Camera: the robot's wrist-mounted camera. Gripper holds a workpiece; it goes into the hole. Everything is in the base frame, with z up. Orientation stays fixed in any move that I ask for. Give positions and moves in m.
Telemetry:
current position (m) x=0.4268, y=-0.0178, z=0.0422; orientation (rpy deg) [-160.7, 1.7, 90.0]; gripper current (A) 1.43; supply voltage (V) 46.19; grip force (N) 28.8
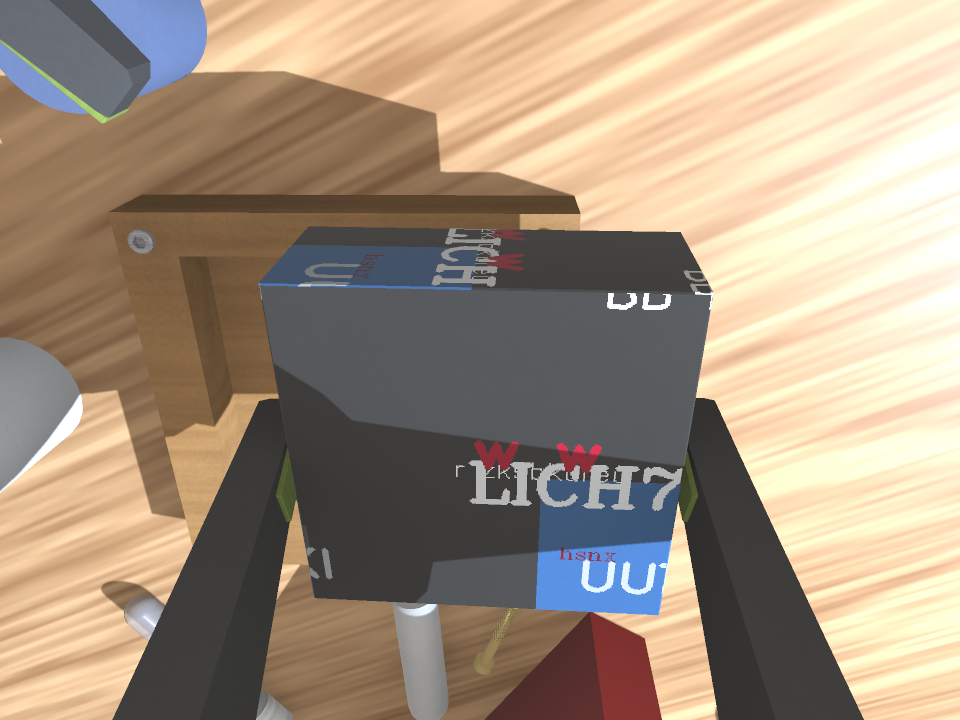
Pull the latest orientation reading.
[-160.7, 1.7, 90.0]
